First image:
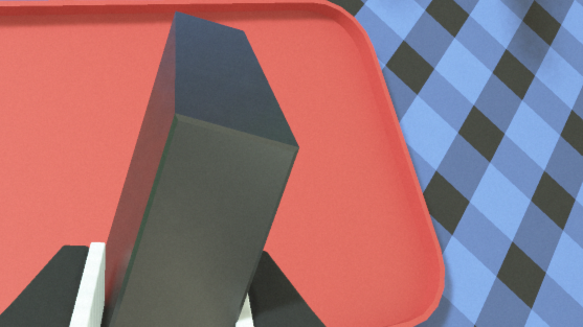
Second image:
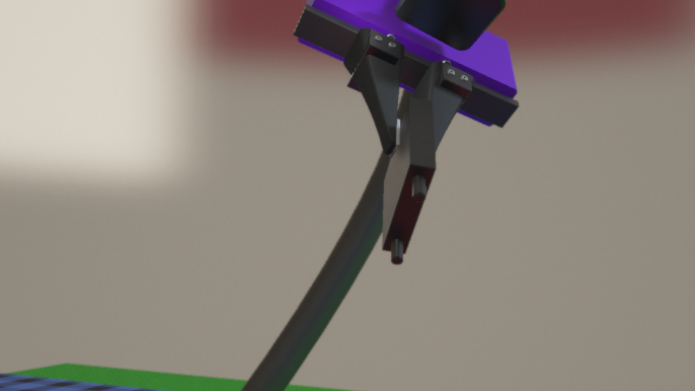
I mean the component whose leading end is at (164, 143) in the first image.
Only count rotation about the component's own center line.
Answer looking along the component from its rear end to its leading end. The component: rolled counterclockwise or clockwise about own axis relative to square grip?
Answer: Clockwise
